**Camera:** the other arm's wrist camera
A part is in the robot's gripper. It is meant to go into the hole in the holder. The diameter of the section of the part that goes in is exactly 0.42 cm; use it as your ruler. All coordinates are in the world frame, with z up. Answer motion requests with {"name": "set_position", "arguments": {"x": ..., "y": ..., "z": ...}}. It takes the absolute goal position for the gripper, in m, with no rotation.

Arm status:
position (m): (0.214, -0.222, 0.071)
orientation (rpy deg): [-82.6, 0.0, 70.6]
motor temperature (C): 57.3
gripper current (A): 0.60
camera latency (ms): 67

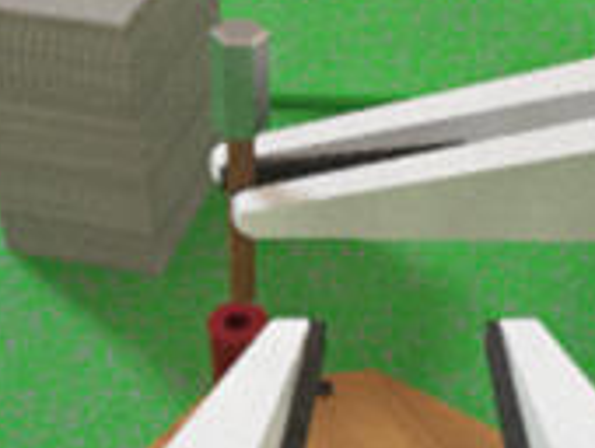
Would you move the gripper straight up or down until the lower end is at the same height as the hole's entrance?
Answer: {"name": "set_position", "arguments": {"x": 0.214, "y": -0.222, "z": 0.060}}
